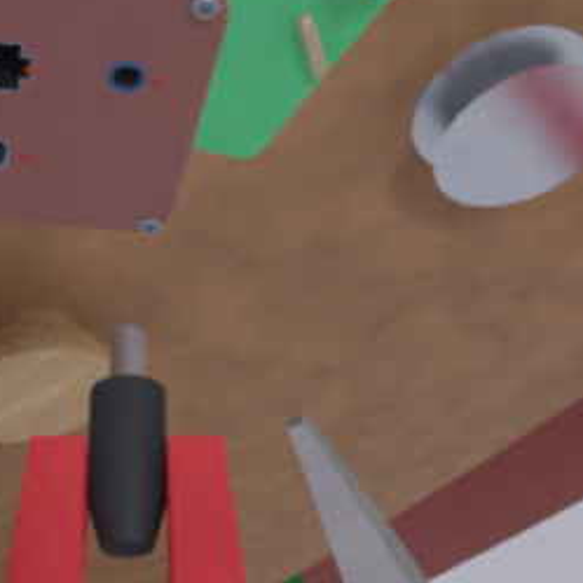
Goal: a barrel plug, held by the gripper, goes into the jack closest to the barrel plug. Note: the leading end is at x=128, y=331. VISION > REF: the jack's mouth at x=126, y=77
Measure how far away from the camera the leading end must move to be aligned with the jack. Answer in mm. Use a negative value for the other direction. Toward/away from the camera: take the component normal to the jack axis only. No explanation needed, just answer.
+2

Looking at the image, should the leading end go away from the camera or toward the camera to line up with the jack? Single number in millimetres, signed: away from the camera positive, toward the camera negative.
+2

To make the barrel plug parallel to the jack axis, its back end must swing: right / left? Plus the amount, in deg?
0°
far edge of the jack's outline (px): x=126, y=88
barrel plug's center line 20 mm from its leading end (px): x=127, y=448
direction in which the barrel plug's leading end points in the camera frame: [0.00, -0.91, 0.42]
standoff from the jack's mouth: 63 mm
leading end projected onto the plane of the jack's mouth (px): x=130, y=68
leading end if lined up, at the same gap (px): x=123, y=339
